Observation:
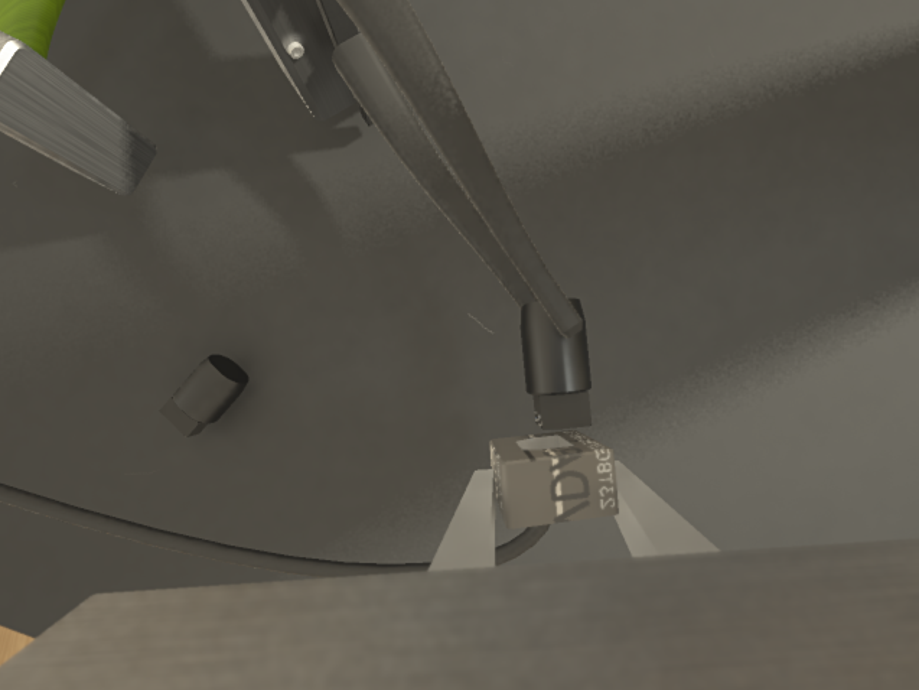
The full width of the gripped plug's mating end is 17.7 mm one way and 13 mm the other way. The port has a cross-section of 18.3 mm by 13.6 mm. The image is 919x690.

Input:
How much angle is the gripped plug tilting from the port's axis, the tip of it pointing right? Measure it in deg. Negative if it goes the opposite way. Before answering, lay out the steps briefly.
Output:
Tip at x=561, y=424
20 mm back along its center line: x=554, y=355
If it were straight, that would be at x=554, y=355
The difference has a component of 0.0 px right
At about 3.5 px/mm, that's 0.0 / 3.5 = 0.0 mm
Its rear end leans asin(0.0 / 20) = 0° that way
Answer: 0
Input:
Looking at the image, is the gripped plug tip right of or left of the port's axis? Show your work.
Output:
Tip at x=561, y=424, port at x=542, y=442
Gap along the axis ≈ 4.5 mm
Pushed straight in, it lands at x=562, y=439
Its miss has a component of 20.8 px right
Scale that way ≈ 3.51 px/mm
Offset = 20.8 / 3.51 = 5.9 mm
Answer: Right
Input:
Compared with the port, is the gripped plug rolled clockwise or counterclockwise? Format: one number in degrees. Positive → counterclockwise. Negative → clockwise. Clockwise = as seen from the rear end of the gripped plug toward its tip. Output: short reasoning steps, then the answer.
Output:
Across its tip, its midline runs from x=538, y=426 to x=583, y=421
Matched to the port, that would run from x=539, y=426 to x=583, y=421
So it's rolled about 2° clockwise
Answer: -2
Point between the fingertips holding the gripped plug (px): x=564, y=339
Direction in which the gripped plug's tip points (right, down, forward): [0.09, 1.00, -0.01]
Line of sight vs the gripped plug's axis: 81 deg
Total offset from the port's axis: 6.2 mm
